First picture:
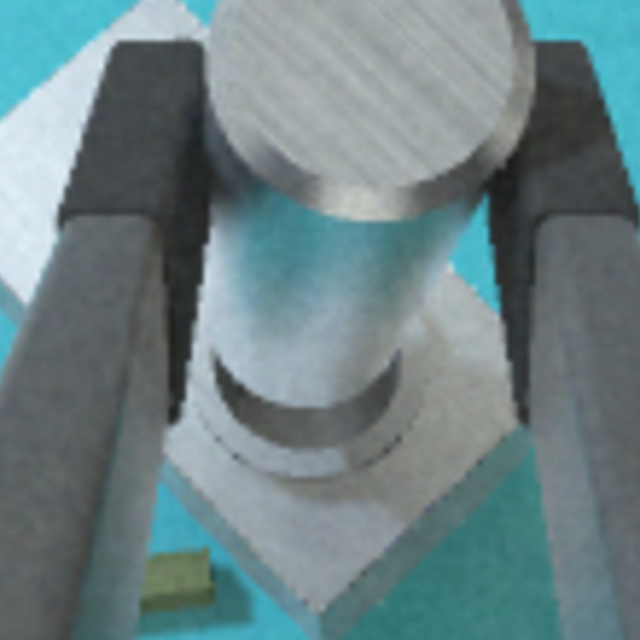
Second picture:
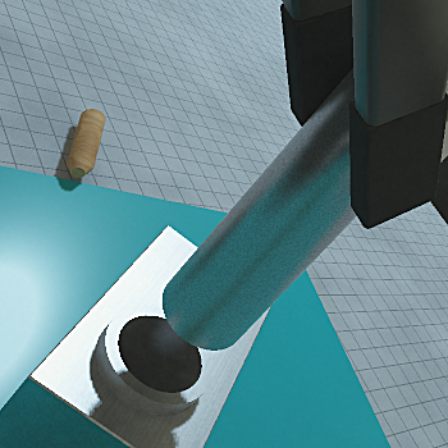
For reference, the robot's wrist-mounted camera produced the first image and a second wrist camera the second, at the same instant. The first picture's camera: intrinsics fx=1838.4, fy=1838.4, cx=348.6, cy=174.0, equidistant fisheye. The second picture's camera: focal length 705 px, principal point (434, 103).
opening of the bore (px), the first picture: (307, 357)
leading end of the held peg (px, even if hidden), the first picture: (305, 313)
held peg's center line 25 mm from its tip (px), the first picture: (316, 271)
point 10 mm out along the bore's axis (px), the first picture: (305, 339)
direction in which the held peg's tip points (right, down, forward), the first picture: [-0.07, 0.26, 0.96]
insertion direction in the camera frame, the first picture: [0.00, 0.33, 0.94]
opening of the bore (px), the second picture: (161, 352)
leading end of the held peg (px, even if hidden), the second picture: (200, 314)
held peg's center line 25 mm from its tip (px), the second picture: (250, 259)
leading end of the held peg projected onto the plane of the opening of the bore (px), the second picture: (167, 352)
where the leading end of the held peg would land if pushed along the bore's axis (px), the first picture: (307, 344)

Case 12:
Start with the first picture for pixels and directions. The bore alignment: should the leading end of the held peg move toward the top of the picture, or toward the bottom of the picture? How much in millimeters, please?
1.8 mm down

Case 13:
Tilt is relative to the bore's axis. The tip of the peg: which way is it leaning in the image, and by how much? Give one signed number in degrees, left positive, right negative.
4.2°

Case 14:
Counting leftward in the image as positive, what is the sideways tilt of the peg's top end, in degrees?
-4.2°

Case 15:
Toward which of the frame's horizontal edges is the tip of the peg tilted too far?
Toward the top edge

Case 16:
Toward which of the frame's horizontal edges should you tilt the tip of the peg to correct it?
Toward the bottom edge

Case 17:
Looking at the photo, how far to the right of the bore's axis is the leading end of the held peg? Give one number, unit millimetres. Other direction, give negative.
0.0

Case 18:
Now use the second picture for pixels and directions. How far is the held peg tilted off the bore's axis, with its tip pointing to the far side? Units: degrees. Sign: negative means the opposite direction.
5.9

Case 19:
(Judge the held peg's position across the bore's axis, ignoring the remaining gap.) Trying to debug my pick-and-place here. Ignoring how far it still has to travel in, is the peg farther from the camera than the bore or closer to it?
Farther

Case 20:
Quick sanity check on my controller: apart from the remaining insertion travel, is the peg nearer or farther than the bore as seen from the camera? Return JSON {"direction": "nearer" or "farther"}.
{"direction": "farther"}
